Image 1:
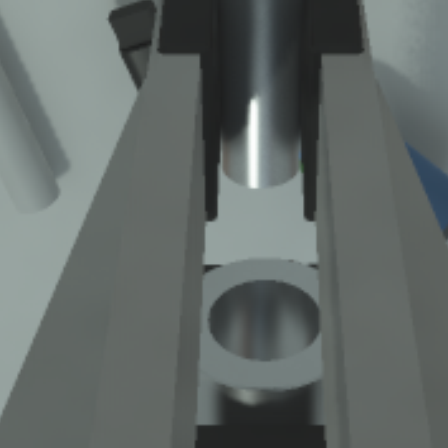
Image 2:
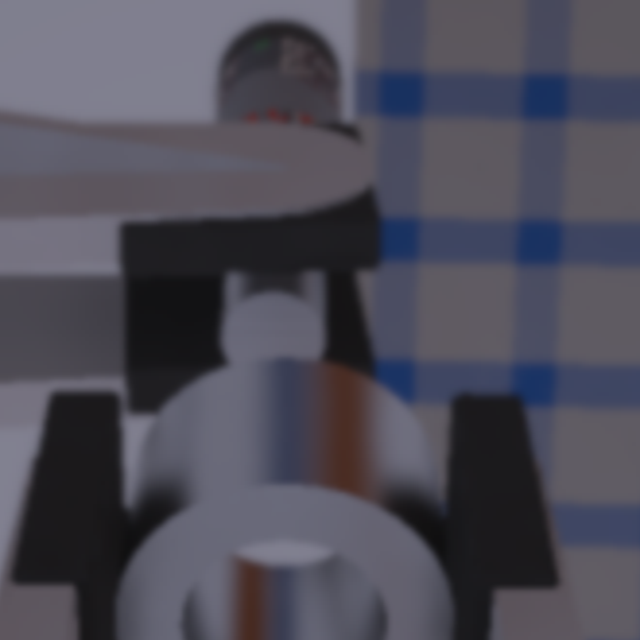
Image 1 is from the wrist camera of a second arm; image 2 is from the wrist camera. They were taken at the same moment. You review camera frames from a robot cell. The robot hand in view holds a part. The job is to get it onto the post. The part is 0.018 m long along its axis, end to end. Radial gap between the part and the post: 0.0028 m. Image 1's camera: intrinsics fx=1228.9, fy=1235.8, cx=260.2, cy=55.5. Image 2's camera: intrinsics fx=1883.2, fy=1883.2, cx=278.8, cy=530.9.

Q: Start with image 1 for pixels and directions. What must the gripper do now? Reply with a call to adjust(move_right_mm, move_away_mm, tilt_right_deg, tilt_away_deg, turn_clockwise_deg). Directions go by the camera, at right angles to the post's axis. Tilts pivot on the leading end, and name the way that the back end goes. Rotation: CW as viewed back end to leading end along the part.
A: adjust(-0.6, -1.3, 0, 0, 0)

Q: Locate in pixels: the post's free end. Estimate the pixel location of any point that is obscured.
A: [260, 163]

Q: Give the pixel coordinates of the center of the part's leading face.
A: [264, 318]

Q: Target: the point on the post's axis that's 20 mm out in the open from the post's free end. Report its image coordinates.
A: [260, 289]

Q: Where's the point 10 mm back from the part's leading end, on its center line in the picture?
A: [264, 373]

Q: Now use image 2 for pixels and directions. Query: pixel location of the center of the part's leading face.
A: [285, 489]

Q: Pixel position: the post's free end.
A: [273, 338]

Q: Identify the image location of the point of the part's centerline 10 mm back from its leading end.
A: [284, 560]

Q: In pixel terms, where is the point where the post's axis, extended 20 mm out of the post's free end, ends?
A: [270, 454]

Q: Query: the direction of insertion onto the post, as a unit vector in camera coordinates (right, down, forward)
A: [0.01, -0.56, 0.83]

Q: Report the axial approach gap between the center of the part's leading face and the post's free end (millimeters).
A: 26.2

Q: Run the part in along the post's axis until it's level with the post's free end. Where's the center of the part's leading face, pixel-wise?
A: [287, 333]

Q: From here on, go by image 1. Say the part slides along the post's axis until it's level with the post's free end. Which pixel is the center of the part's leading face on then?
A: [265, 157]
